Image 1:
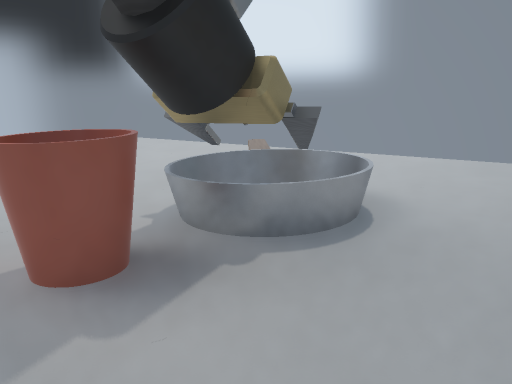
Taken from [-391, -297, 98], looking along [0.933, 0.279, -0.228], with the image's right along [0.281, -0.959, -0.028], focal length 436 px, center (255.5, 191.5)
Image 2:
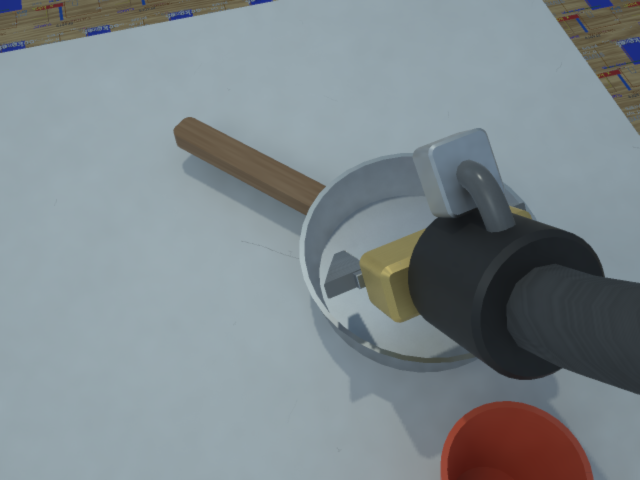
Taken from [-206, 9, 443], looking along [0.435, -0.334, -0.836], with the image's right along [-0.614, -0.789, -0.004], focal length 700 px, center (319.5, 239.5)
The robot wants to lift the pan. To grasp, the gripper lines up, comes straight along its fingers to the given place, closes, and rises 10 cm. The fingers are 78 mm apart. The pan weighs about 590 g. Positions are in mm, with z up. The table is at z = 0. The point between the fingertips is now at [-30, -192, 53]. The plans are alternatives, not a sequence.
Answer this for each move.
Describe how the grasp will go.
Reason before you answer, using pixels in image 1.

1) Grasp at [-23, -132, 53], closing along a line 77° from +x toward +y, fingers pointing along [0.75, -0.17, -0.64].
Open fingertips: [164, 140] and [233, 143]
Their height above the table: 53 mm
Way in: clear.
Between the pads: nothing. They close 16 mm to the side of it.
Answer: The fingers miss it, and close on air.

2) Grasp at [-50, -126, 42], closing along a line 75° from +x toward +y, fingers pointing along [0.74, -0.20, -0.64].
Open fingertips: [146, 156] and [215, 161]
Their height above the table: 42 mm
Way in: clear.
Between the pads: nothing. They close 1 mm to the side of it.
Answer: The fingers miss it, and close on air.
